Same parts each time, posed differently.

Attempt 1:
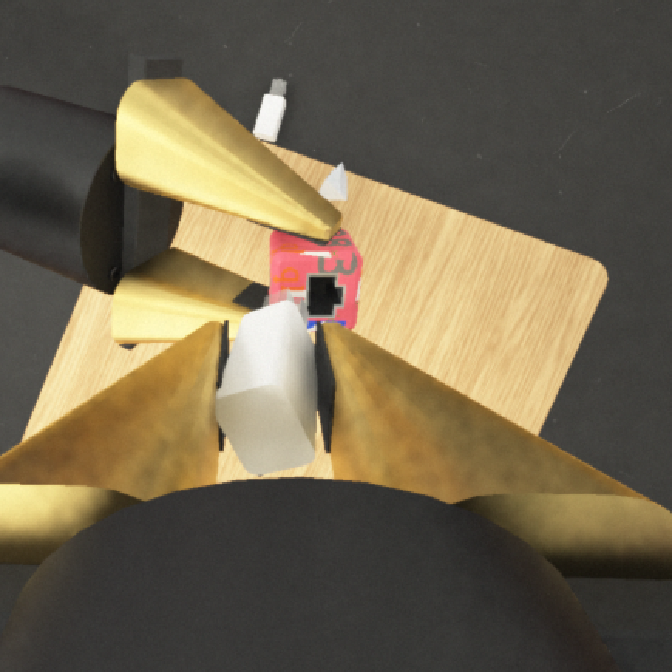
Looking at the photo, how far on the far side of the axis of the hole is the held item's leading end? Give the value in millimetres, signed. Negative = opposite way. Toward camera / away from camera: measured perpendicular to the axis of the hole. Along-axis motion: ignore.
0

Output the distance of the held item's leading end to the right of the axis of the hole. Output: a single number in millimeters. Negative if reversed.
-10

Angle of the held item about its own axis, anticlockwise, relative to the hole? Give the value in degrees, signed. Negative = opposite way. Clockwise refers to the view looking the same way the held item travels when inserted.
+25

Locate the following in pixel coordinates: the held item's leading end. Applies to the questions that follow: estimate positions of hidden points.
(285, 310)

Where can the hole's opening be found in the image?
(321, 296)

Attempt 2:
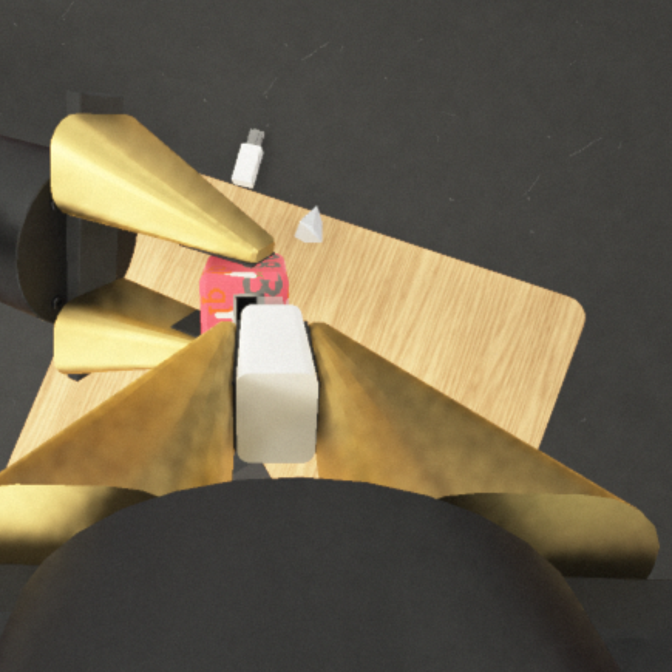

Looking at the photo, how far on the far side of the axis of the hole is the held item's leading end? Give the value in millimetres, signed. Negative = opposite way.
-1

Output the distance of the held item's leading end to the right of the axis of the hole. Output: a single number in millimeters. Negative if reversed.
+5

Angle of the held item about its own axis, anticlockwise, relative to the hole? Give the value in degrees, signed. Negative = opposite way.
-1

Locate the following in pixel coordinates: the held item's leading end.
(269, 316)

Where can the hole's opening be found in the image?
(249, 317)

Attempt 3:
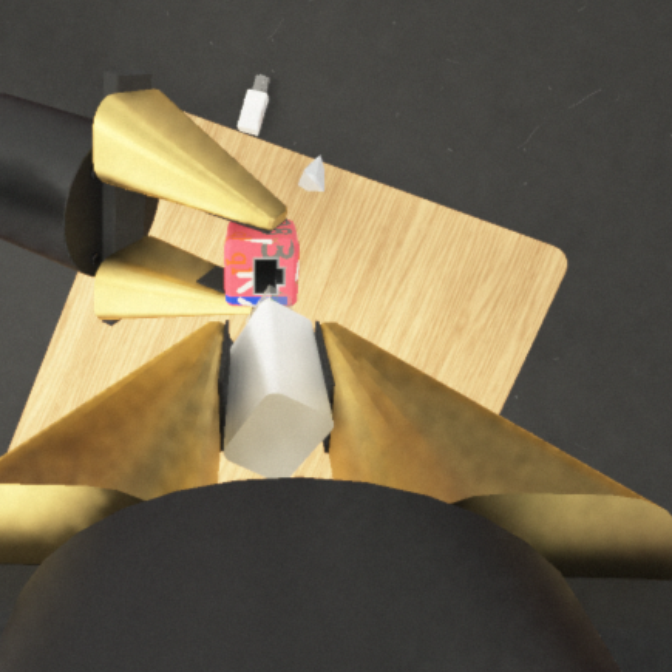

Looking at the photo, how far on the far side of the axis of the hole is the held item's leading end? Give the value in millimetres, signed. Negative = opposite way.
-4

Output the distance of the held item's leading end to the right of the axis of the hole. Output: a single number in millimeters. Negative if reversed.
0

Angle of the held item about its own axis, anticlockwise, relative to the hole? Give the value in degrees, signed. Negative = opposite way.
-31

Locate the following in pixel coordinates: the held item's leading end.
(268, 307)

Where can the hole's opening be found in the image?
(265, 276)

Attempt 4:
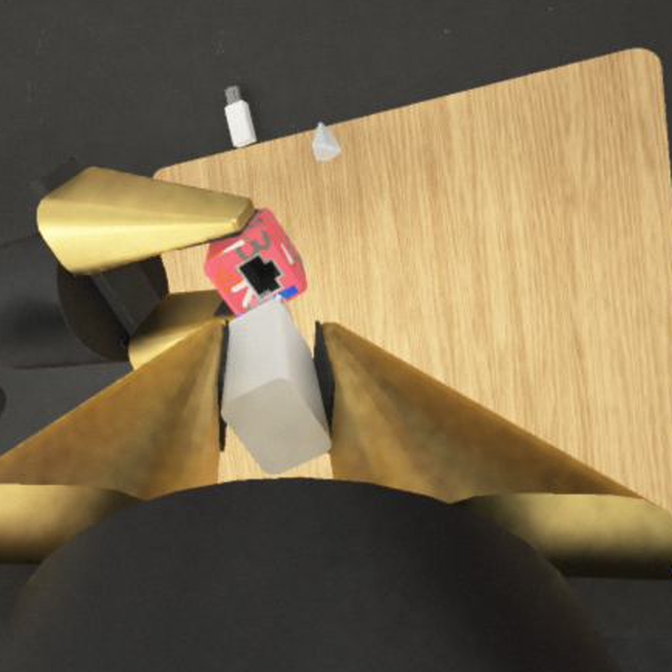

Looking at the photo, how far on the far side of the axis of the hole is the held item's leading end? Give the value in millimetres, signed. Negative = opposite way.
+4

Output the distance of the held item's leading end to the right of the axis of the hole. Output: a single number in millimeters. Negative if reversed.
+2

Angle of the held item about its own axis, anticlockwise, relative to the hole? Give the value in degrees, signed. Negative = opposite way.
-2

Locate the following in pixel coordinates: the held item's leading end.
(268, 312)

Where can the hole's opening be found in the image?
(259, 277)

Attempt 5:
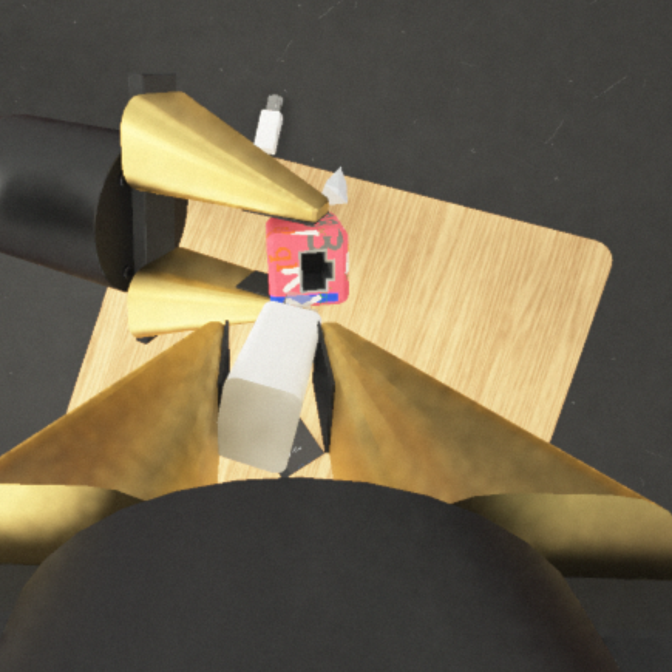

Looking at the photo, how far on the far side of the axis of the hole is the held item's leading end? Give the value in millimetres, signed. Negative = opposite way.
+3

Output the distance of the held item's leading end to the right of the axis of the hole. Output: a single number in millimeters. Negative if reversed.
-7

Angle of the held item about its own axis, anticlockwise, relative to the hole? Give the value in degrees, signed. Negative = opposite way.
-15

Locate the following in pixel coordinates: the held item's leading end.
(296, 312)

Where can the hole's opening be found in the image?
(313, 271)

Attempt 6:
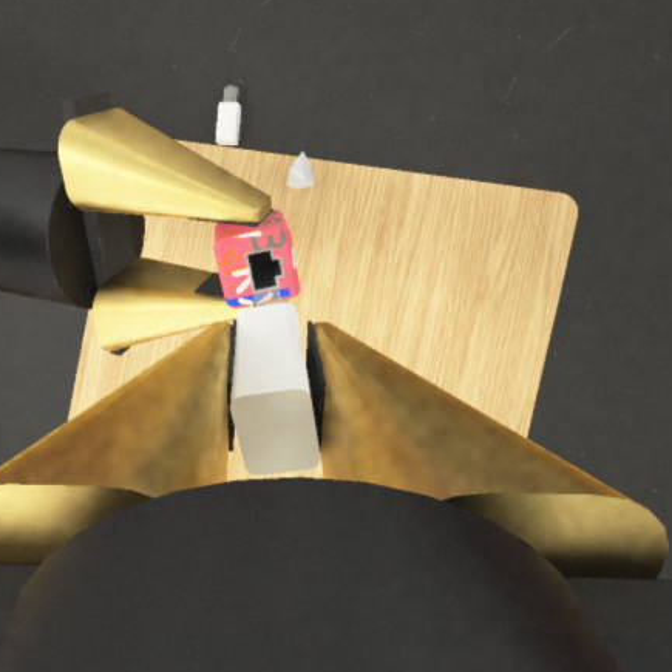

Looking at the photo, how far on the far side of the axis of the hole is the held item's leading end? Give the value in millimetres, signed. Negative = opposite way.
+2

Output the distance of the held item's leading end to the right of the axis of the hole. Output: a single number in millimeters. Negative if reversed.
0

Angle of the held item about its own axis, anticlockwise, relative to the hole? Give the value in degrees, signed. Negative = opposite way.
-1

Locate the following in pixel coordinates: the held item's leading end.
(269, 309)

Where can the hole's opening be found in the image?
(262, 270)
